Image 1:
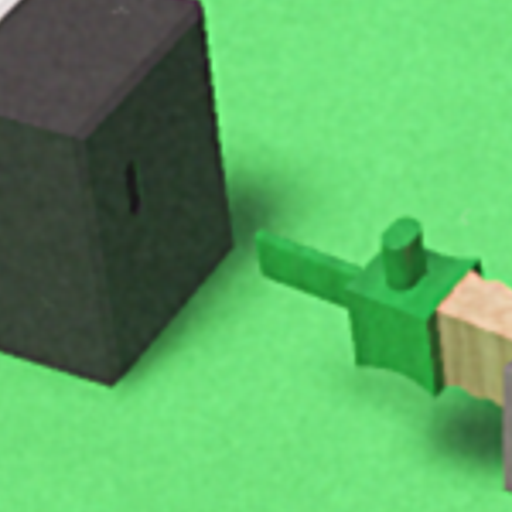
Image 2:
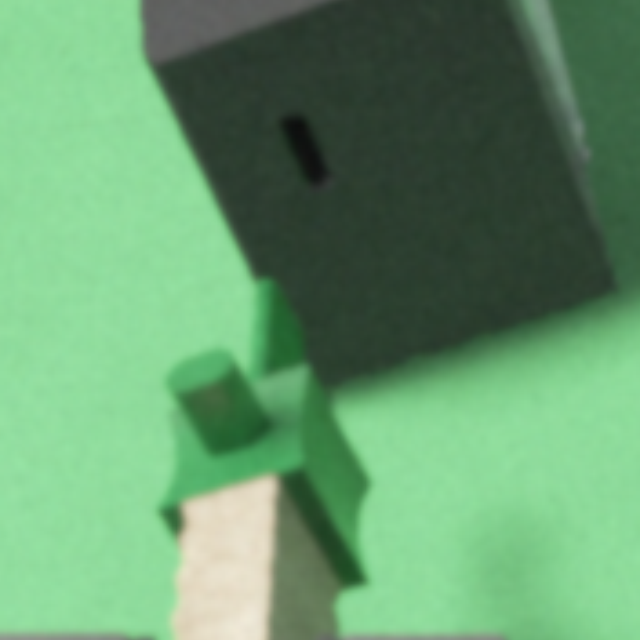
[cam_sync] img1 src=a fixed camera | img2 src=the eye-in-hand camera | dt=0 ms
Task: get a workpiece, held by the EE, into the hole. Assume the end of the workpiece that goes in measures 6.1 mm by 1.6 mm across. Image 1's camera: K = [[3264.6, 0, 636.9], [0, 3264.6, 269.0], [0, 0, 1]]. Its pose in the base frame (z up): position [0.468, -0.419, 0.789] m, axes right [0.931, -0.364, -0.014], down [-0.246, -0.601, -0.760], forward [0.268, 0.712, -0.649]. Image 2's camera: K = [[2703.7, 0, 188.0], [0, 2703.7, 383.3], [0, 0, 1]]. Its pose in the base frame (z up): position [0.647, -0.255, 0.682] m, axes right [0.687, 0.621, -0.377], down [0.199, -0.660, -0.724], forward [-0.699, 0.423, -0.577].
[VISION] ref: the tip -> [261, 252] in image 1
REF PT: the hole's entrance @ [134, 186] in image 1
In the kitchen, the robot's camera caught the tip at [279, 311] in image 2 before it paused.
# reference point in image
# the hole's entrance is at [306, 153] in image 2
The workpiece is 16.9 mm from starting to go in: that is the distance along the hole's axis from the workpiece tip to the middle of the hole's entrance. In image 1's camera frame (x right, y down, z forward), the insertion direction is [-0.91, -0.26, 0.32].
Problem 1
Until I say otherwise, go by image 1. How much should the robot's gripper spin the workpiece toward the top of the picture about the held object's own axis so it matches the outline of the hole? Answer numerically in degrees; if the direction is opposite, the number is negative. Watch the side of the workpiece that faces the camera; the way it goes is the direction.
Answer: 3

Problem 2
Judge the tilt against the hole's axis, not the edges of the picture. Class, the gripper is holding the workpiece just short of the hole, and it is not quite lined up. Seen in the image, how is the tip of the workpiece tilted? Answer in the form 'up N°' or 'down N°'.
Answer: up 4°

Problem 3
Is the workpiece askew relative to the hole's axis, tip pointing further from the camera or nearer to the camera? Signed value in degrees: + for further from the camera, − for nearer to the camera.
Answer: 4

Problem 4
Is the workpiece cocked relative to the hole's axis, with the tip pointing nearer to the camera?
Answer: no

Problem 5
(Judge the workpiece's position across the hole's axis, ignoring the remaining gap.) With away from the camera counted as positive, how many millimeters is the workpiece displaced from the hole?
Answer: -2.0 mm

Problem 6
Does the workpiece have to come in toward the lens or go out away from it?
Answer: out
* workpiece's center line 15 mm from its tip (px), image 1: [385, 300]
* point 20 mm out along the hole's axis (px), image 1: [304, 236]
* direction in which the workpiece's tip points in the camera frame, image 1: [-0.86, -0.32, 0.40]
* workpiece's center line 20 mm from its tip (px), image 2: [266, 508]
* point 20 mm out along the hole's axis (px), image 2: [326, 315]
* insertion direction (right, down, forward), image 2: [-0.03, -0.61, 0.79]
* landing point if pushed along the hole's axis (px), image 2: [266, 174]
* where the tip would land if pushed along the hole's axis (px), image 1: [118, 210]
